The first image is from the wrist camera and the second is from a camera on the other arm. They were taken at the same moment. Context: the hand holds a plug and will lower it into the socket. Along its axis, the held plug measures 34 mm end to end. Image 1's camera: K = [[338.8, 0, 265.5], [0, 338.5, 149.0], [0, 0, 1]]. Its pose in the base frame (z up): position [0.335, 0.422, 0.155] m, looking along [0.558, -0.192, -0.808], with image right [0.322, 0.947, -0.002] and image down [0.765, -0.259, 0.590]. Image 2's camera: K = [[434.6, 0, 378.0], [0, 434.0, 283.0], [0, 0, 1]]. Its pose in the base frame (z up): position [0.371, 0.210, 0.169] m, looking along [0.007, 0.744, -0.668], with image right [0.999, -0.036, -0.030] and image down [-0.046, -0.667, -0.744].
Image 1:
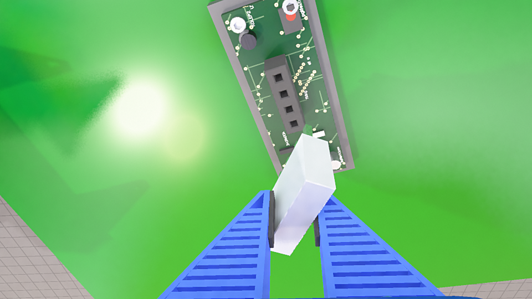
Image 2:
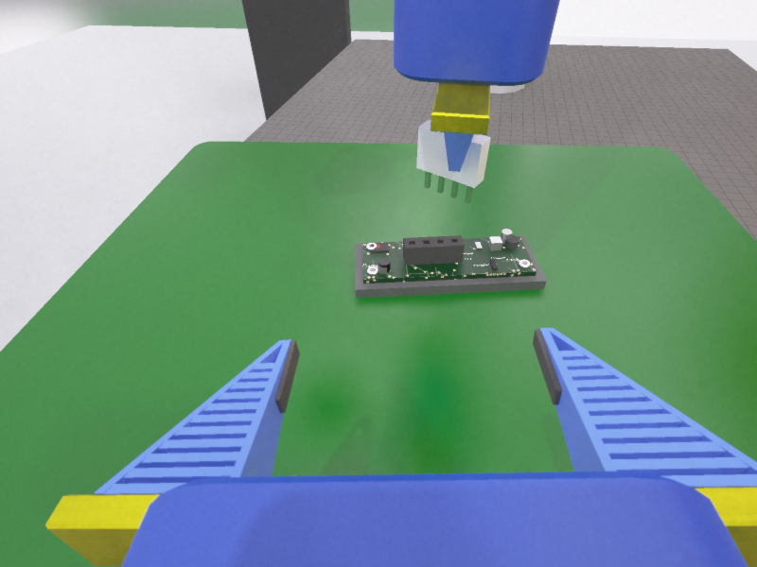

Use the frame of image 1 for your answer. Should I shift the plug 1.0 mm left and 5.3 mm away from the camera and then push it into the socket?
No. That move goes the wrong way. Swing the plug's tail end 2.4° right, pivoting on its leading end. Twist it 38.6° counterclockwise, as seen from its tail end. Shift the plug 1.0 mm left and 5.3 mm toward the camera. Then push it straight in.

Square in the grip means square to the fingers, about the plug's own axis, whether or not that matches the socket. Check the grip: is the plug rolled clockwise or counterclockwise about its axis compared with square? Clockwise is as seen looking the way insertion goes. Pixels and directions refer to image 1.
Clockwise
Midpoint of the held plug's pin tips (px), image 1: (294, 152)
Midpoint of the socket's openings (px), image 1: (286, 102)
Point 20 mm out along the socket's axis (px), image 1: (288, 126)
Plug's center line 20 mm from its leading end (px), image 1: (295, 189)
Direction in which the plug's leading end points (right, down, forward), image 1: [0.04, -0.61, 0.79]
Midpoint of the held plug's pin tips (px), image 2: (447, 194)
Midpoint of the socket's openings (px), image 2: (433, 241)
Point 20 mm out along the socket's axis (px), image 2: (435, 210)
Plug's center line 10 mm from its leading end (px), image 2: (448, 177)
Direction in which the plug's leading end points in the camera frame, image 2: [0.02, 0.71, 0.70]
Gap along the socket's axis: 29.9 mm
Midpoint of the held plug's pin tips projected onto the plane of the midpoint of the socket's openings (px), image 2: (443, 240)
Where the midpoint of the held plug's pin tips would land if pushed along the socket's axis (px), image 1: (289, 112)

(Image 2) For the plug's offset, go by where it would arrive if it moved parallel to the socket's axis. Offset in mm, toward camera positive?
-0.9 mm

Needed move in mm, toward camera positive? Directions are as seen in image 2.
0.9 mm
